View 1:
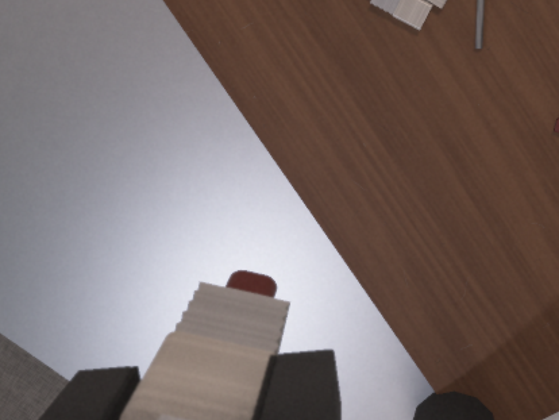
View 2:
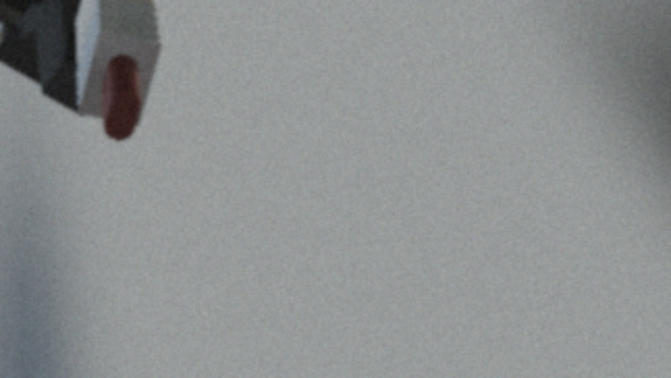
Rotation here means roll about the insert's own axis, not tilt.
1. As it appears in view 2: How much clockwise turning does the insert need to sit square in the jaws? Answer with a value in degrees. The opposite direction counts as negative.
19.4

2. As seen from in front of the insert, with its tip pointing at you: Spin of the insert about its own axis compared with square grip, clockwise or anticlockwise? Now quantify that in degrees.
Anticlockwise, 19.4°

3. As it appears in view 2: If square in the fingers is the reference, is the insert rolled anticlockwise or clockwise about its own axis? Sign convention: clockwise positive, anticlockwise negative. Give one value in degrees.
-19.4
